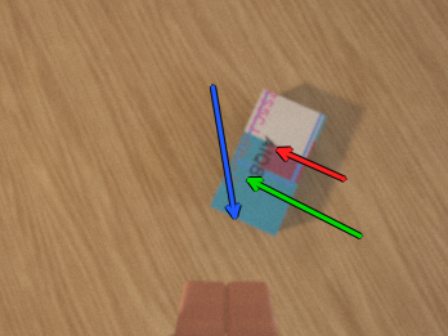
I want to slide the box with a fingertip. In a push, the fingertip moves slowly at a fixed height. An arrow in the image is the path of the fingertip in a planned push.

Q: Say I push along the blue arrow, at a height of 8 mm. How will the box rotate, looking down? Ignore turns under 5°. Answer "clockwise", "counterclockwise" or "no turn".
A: counterclockwise

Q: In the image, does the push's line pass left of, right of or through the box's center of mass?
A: Left of it

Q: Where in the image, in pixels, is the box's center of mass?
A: (266, 163)
